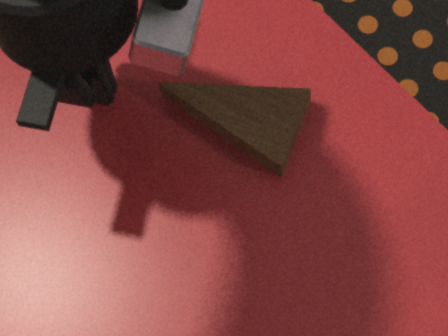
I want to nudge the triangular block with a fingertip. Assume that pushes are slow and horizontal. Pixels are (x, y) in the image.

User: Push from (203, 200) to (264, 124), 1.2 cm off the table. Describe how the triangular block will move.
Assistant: It slides, and turns counterclockwise by about 30° (seen from above).
